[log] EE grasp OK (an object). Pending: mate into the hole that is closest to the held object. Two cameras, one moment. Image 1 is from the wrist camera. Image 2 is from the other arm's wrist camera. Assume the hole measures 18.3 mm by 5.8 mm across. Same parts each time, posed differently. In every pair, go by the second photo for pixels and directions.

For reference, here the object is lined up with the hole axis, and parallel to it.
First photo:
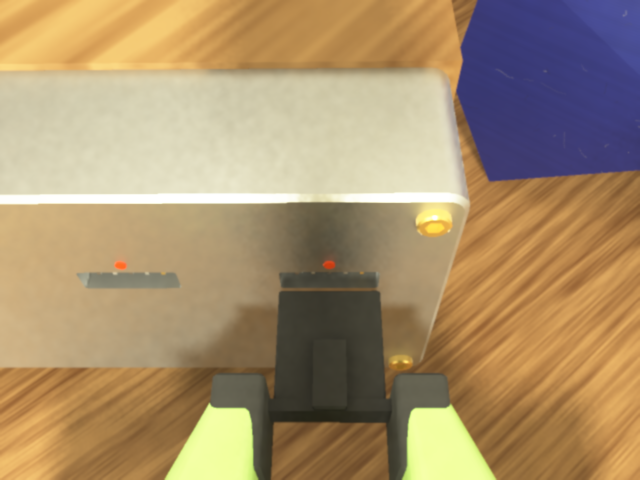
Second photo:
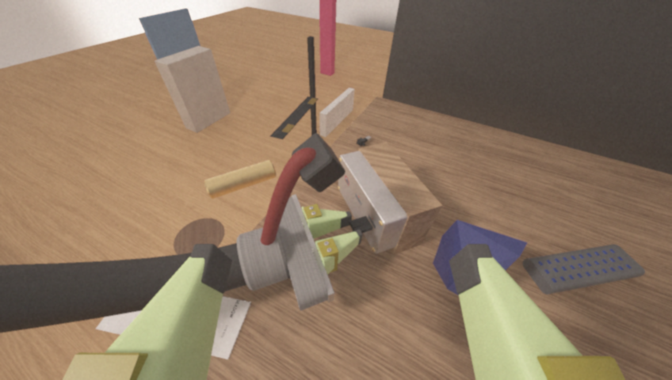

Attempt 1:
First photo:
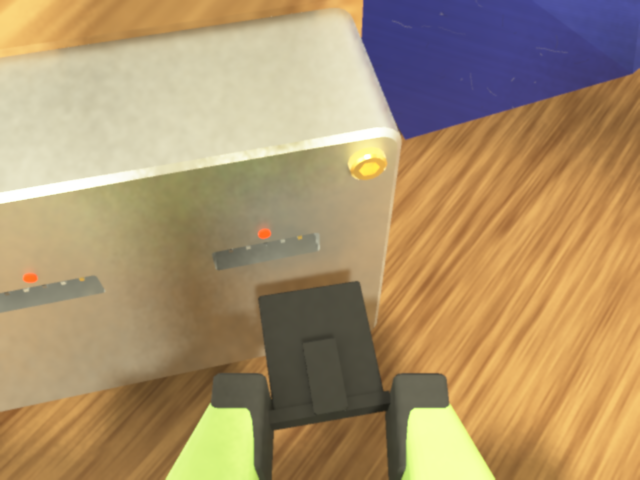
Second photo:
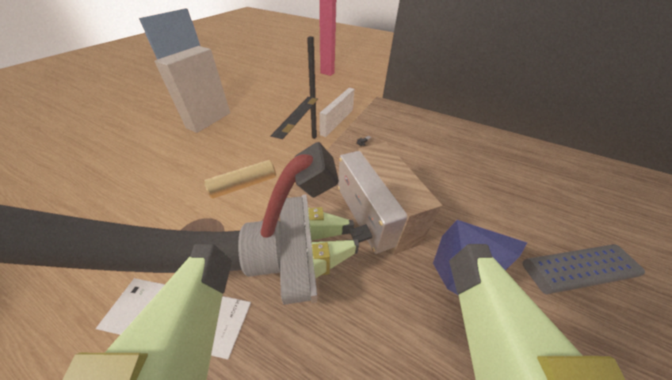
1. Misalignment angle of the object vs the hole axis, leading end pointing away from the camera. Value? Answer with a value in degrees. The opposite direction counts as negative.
-7
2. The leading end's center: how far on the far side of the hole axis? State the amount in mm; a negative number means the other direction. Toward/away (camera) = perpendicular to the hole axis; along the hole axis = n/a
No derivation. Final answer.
4.1
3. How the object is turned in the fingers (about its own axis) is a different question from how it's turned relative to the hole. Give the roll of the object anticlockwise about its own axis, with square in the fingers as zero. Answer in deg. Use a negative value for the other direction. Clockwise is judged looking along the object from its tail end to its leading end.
-1
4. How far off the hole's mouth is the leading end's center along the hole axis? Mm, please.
5.0 mm

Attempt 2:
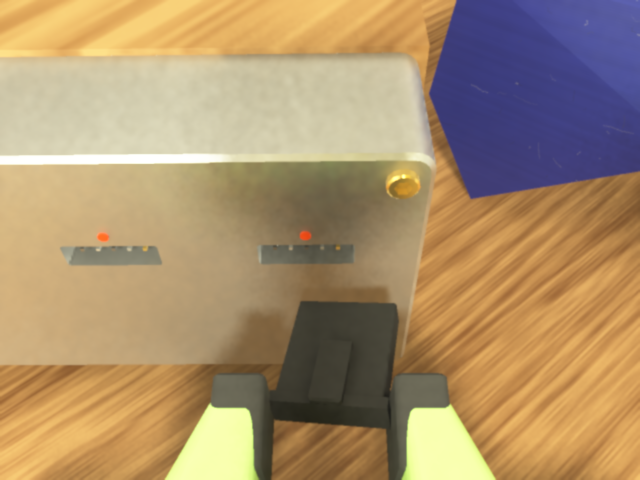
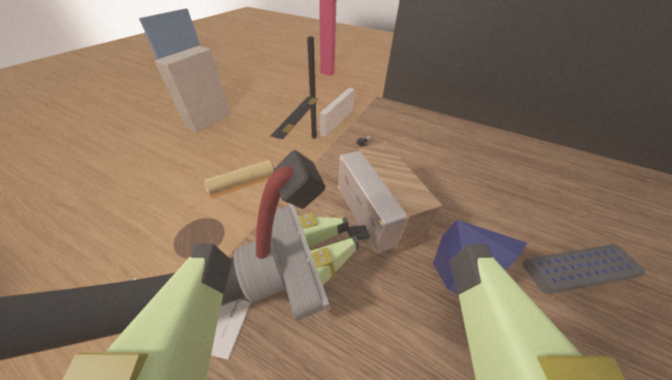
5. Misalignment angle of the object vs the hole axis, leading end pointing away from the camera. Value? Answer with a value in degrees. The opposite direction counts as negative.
0
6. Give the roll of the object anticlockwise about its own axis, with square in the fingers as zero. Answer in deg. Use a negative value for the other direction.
10
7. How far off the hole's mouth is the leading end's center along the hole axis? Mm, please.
9.4 mm
